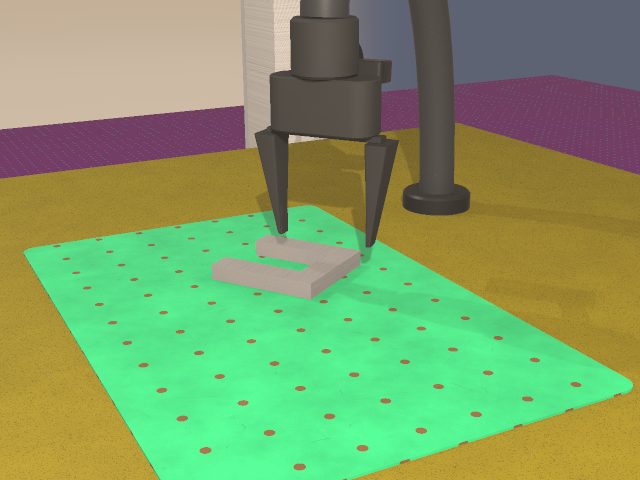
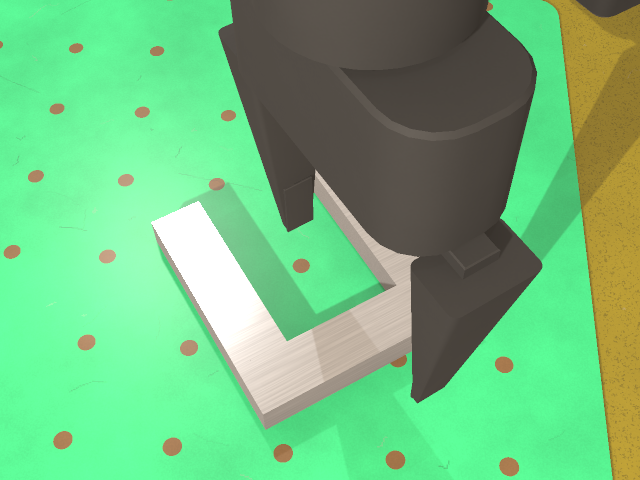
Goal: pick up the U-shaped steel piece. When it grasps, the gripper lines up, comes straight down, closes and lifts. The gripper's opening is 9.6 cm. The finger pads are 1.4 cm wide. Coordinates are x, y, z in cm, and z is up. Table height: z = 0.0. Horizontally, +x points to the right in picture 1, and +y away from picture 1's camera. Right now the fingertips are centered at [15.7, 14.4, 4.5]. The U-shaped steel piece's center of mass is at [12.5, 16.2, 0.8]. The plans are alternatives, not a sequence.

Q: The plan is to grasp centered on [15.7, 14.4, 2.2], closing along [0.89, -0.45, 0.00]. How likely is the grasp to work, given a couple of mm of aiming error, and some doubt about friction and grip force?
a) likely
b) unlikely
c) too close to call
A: b

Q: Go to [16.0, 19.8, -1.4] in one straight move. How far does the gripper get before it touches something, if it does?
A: About 4.0 cm
